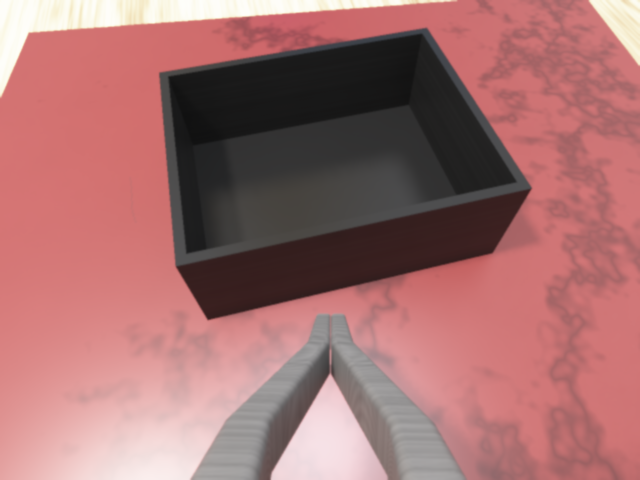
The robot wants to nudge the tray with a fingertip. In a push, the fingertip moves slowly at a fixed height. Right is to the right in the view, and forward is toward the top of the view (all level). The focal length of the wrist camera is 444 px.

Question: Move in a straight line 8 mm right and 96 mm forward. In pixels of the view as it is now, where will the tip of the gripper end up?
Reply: (346, 124)

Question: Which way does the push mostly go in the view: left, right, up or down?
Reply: up

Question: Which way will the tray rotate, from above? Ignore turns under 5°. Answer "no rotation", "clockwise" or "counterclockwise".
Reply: counterclockwise

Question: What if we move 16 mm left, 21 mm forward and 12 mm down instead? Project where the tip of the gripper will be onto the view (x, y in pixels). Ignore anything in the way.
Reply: (288, 288)
